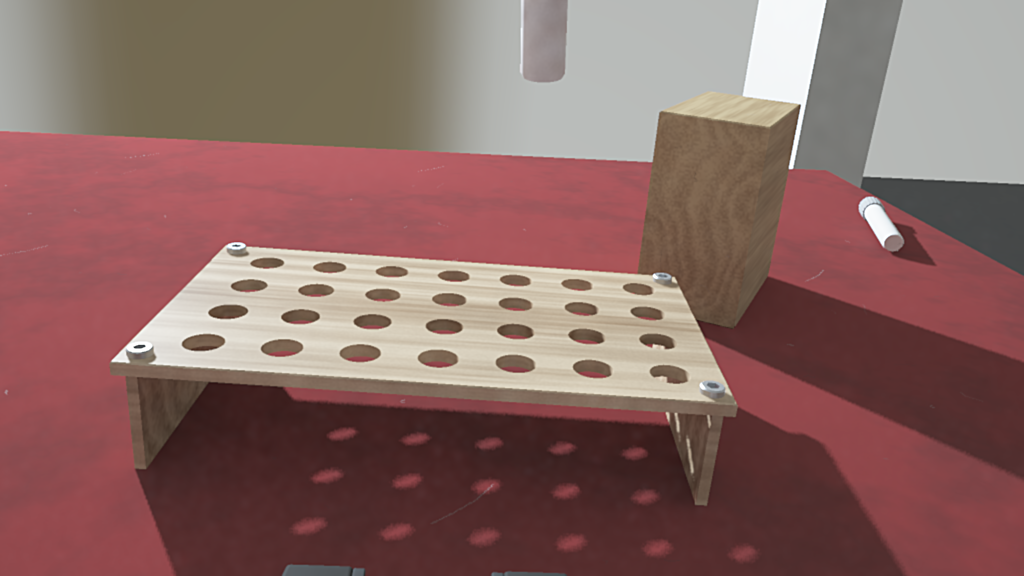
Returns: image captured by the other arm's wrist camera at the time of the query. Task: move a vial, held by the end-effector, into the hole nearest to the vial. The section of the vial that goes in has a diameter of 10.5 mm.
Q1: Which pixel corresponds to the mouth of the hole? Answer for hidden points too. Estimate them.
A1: [515, 363]
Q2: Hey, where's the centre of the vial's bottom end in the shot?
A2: [542, 76]
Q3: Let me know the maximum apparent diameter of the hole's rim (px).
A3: 41 px
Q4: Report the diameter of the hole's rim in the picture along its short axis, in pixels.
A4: 18 px
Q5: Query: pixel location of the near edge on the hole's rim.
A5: [515, 373]
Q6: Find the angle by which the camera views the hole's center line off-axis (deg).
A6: 64 deg
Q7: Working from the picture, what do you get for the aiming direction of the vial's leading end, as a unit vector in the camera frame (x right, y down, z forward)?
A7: [-0.01, 0.86, 0.52]
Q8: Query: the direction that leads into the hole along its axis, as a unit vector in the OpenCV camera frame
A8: [-0.07, 0.93, 0.36]
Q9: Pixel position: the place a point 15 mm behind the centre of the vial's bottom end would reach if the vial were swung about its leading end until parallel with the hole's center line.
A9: [548, 10]
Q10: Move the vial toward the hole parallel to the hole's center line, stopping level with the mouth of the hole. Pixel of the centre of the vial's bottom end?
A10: [518, 362]
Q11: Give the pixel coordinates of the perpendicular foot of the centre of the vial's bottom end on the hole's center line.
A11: [539, 76]
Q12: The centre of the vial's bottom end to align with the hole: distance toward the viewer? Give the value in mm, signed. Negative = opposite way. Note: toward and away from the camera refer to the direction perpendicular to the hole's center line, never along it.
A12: 0.7
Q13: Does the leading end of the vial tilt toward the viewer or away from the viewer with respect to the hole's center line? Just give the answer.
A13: away
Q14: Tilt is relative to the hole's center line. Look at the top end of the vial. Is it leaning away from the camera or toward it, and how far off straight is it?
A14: Toward the camera, 10 degrees
